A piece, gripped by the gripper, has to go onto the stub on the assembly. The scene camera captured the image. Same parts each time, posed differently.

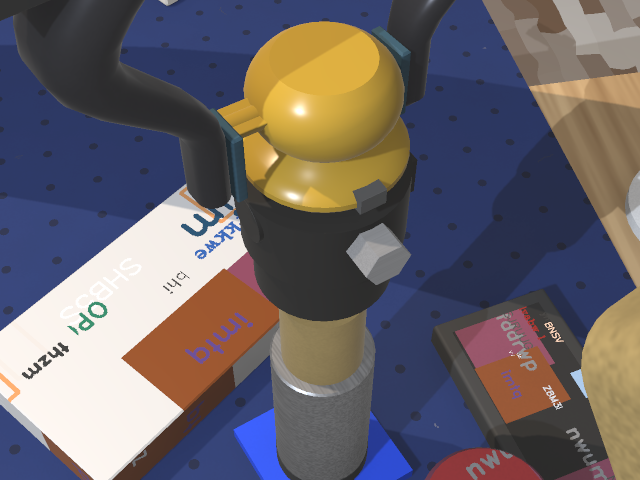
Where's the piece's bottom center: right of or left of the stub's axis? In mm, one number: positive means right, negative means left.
0.0
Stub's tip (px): (322, 290)

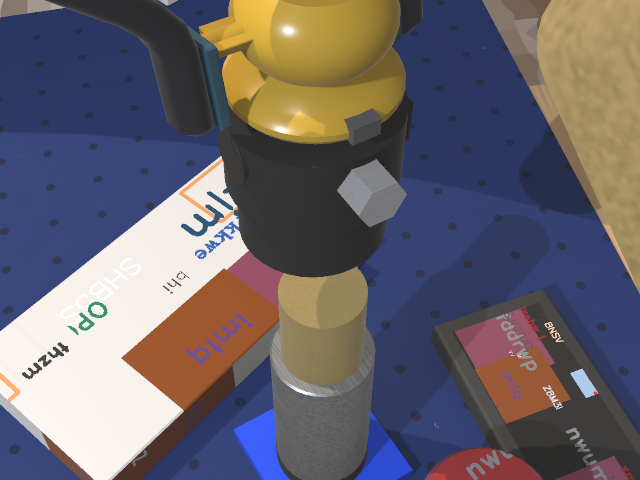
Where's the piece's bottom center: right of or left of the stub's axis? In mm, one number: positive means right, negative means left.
-2.6
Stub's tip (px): (322, 290)

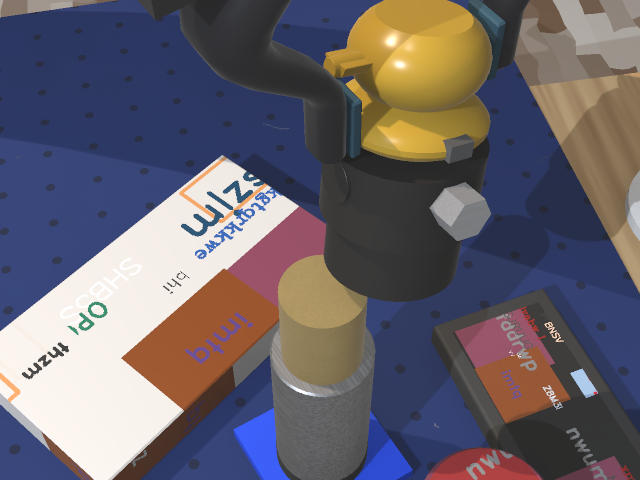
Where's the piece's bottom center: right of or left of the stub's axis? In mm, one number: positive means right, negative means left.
17.1
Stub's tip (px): (322, 290)

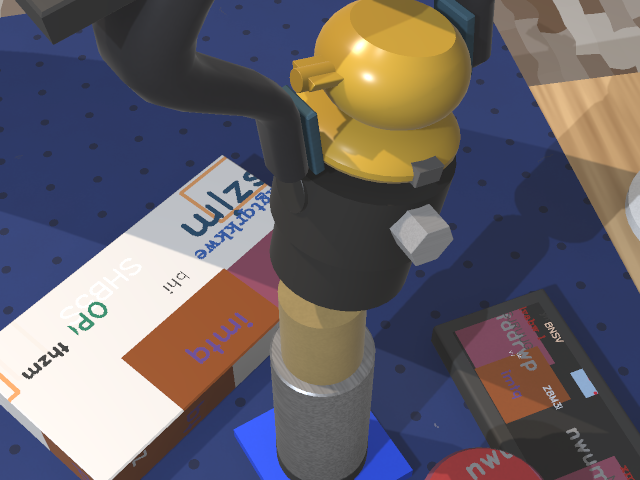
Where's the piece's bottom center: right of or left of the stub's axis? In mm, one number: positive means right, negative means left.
3.9
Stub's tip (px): (322, 290)

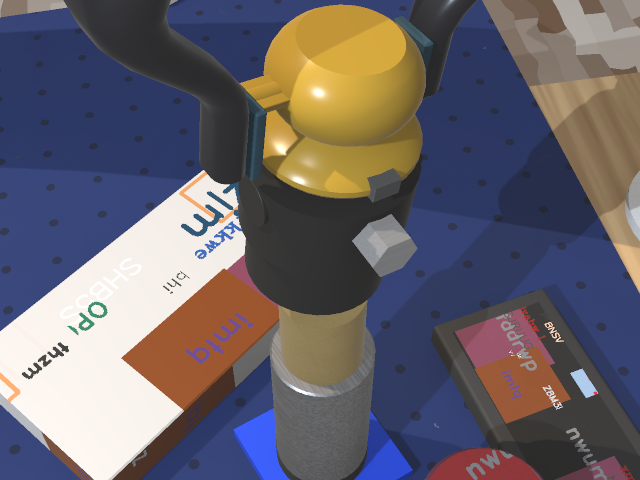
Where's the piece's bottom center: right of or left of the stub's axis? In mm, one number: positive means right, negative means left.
-2.0
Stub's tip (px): (322, 290)

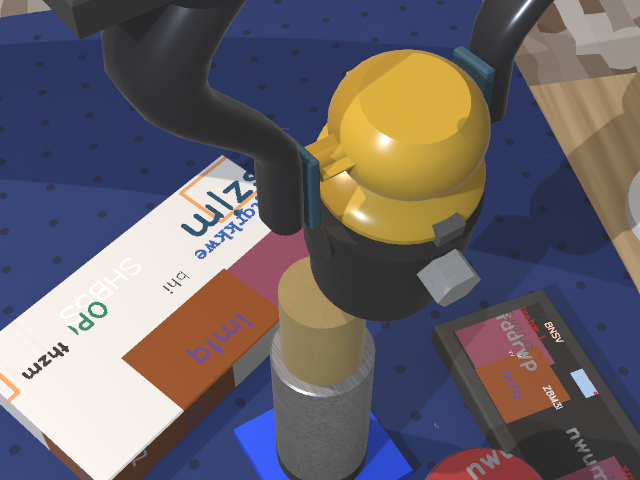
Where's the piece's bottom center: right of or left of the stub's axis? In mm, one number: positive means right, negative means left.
13.9
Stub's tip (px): (322, 290)

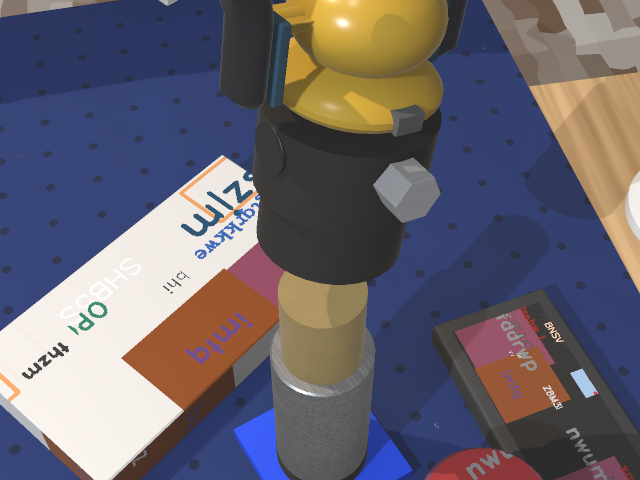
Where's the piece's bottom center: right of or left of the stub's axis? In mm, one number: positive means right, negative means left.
1.4
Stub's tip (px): (322, 290)
